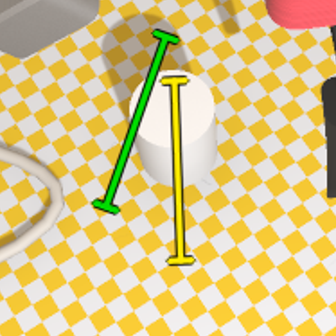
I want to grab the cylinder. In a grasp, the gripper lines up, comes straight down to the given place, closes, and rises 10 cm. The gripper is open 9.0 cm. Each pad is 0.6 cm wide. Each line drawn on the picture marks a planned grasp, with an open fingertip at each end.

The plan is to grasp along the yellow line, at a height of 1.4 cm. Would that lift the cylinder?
Yes.
